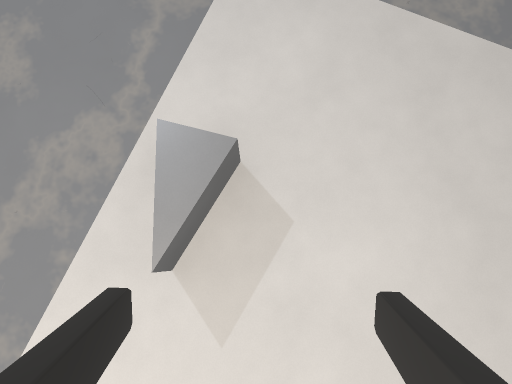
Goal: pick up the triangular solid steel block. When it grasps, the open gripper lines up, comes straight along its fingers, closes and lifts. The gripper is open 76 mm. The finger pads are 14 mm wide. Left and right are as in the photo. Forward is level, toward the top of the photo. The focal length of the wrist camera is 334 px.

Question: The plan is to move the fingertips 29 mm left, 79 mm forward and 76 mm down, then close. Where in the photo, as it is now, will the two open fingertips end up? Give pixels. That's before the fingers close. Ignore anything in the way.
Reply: [139, 146] and [269, 148]

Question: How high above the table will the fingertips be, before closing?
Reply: 27 mm

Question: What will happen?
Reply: It's held firmly, and lifts cleanly.

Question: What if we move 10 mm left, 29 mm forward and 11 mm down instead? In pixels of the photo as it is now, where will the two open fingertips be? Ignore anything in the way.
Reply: [120, 217] and [329, 220]

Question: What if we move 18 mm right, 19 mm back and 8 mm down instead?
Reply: [193, 364] and [426, 367]

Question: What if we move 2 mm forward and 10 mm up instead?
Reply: [120, 305] and [386, 309]

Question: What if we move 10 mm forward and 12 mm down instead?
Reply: [146, 273] and [360, 276]

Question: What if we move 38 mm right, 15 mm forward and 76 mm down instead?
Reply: [253, 259] and [393, 262]

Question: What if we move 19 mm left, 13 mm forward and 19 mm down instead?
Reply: [101, 262] and [303, 265]

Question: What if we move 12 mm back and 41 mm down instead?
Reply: [164, 324] and [343, 326]

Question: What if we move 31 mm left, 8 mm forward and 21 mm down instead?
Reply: [70, 278] and [270, 281]
